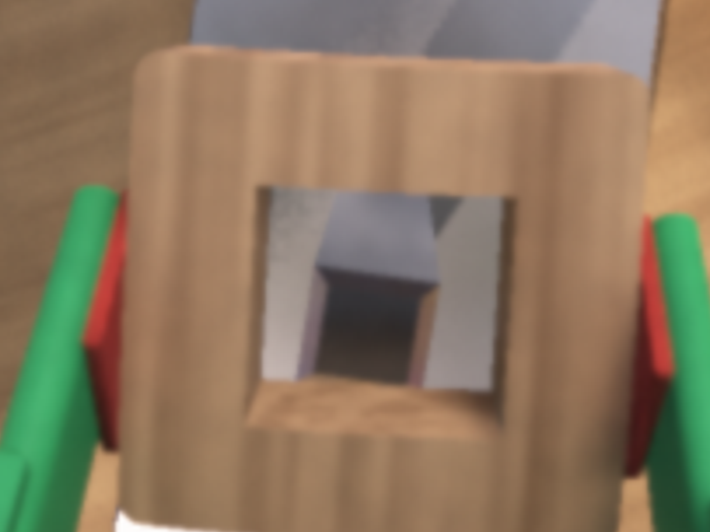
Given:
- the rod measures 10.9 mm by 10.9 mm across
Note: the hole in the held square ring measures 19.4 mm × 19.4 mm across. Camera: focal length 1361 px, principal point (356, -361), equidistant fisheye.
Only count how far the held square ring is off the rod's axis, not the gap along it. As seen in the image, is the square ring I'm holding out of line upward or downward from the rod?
upward

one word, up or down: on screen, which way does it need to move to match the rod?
down

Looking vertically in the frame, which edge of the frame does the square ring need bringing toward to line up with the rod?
The bottom edge

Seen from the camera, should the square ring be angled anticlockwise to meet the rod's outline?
No

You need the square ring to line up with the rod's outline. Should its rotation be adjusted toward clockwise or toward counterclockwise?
It should be adjusted toward clockwise.

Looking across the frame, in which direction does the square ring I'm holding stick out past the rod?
To the right.
